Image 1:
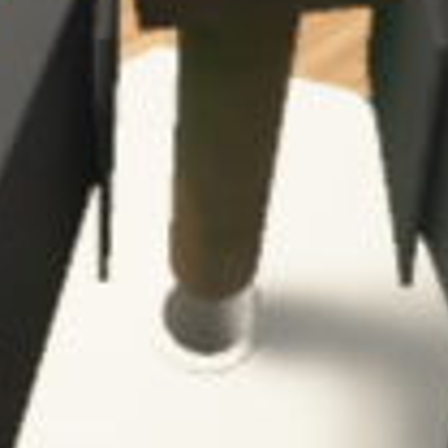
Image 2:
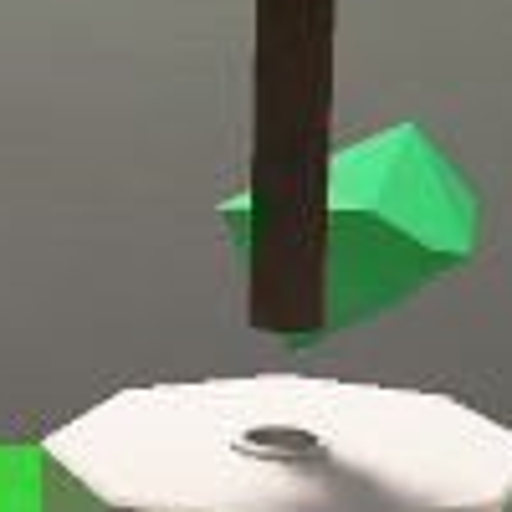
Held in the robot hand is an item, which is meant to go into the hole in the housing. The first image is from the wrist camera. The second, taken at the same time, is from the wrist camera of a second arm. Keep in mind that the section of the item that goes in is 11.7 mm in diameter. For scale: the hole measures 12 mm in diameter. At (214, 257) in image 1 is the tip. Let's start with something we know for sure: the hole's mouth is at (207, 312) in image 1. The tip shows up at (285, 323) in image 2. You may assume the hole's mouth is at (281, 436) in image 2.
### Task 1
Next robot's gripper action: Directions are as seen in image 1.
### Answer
It's lined up and straight, so push it straight in.
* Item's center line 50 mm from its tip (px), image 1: (236, 51)
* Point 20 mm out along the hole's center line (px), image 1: (214, 252)
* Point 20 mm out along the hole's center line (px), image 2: (285, 312)
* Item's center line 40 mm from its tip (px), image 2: (293, 65)
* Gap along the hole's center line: 18.2 mm
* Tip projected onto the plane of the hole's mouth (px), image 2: (282, 436)
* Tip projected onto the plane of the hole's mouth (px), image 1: (207, 312)
